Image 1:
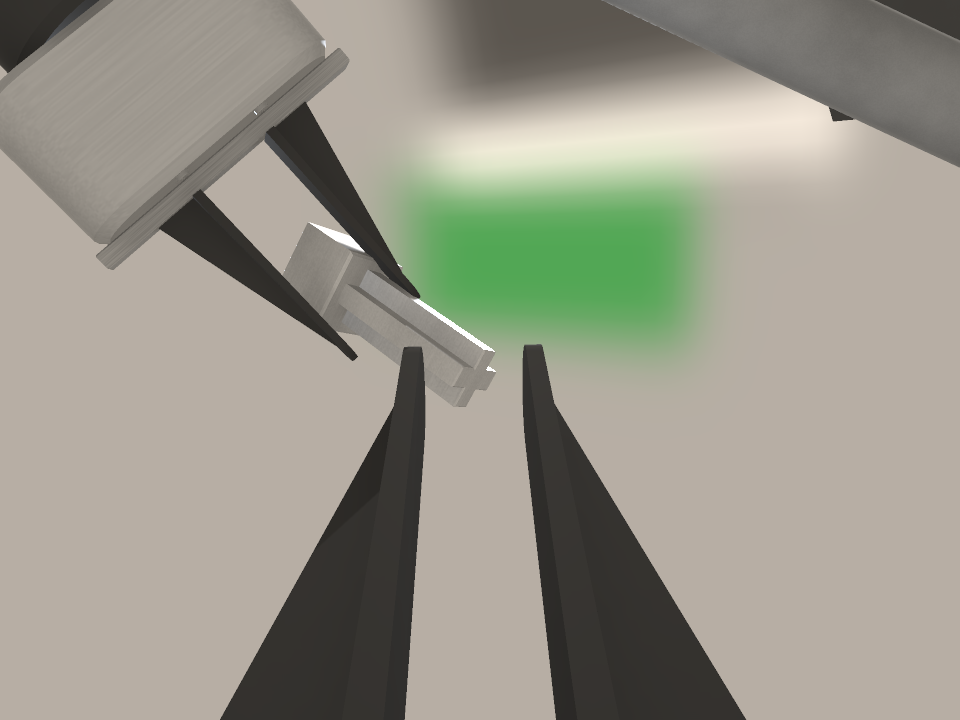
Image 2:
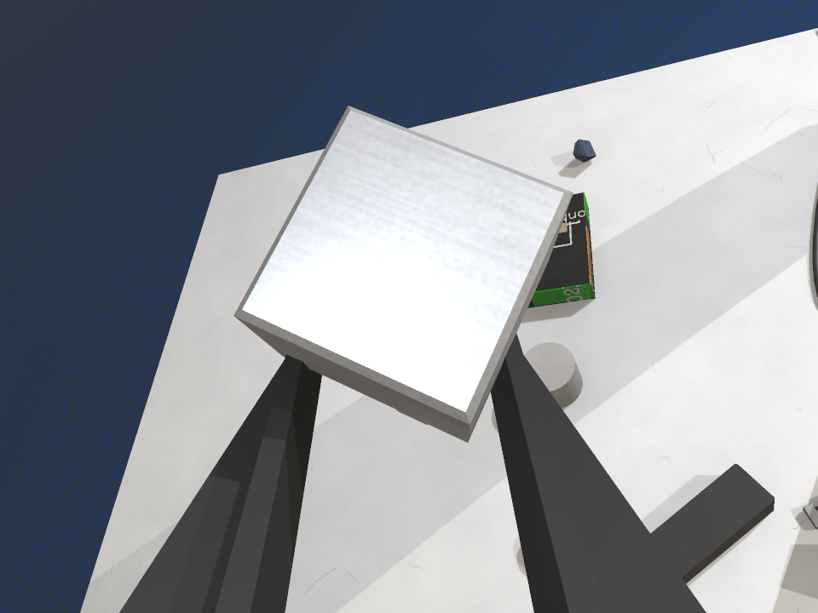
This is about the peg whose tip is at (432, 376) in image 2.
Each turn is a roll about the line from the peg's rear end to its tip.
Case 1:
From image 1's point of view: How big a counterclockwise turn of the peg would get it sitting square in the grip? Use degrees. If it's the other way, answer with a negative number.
-26
